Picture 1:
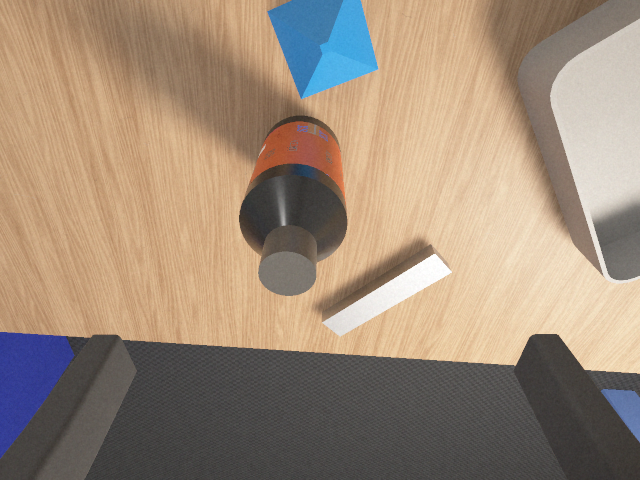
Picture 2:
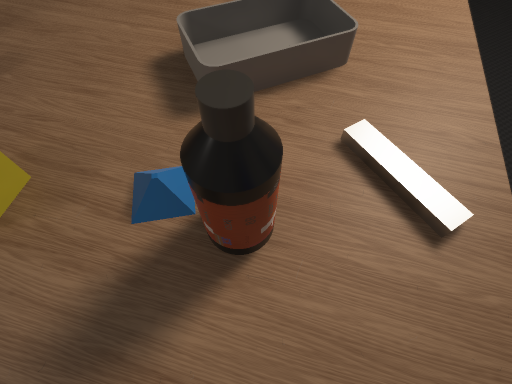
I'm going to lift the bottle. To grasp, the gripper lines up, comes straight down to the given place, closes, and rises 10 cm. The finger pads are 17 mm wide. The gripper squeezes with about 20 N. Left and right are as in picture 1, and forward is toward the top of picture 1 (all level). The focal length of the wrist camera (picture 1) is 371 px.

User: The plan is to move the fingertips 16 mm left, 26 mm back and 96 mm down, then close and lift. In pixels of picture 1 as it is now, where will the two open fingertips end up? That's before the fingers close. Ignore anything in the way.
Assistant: (190, 236) and (395, 235)

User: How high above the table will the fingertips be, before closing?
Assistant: 121 mm

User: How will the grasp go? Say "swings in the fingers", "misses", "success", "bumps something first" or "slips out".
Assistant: success

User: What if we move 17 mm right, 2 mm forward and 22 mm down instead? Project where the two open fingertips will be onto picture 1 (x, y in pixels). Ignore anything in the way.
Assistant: (208, 295) and (545, 294)

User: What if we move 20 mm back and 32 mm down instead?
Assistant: (180, 318) and (468, 318)
